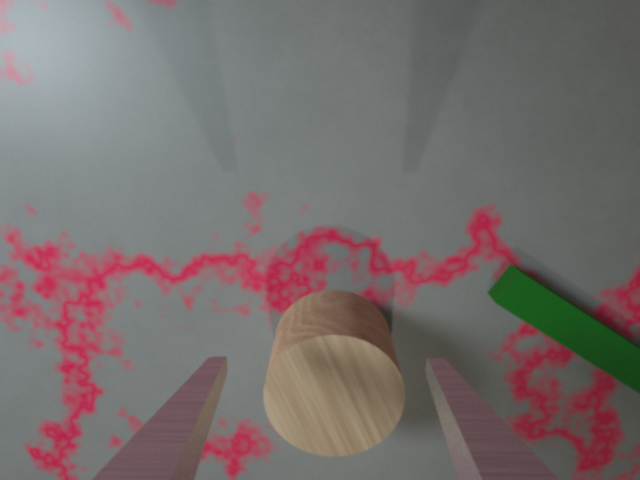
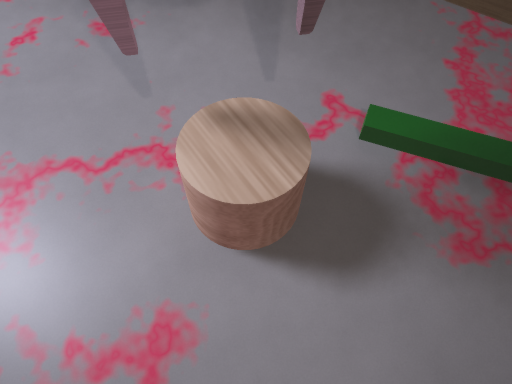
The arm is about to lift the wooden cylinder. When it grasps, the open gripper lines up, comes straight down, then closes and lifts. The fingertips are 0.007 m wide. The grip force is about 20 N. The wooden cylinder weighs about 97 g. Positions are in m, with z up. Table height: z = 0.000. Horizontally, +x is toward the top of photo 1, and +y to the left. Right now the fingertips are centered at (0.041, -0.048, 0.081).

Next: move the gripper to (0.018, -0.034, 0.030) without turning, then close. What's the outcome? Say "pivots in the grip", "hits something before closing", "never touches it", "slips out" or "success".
hits something before closing

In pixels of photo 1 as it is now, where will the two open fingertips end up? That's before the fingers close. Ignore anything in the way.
(223, 347) and (373, 348)

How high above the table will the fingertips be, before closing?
0.030 m
